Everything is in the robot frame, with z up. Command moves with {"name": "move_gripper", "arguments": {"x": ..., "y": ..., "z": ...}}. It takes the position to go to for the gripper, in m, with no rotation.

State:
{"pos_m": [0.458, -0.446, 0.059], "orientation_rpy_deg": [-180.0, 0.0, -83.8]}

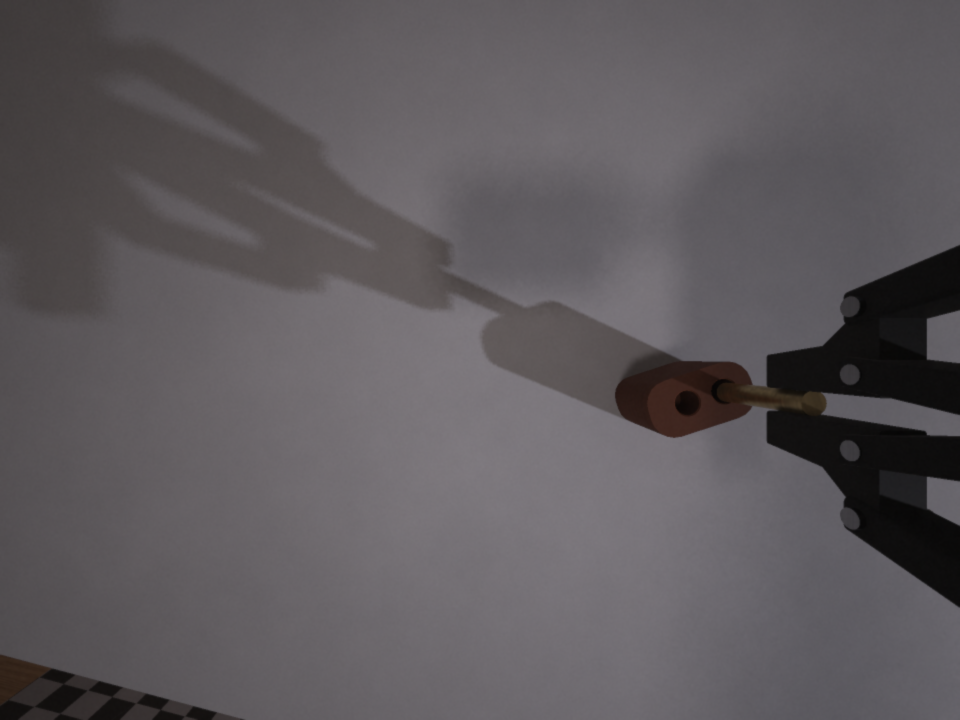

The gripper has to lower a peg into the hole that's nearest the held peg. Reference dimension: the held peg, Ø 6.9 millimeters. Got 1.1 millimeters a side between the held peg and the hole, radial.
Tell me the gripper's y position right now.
-0.446
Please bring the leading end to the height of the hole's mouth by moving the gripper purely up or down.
{"name": "move_gripper", "arguments": {"x": 0.458, "y": -0.446, "z": 0.059}}
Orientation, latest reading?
[-180.0, 0.0, -83.8]
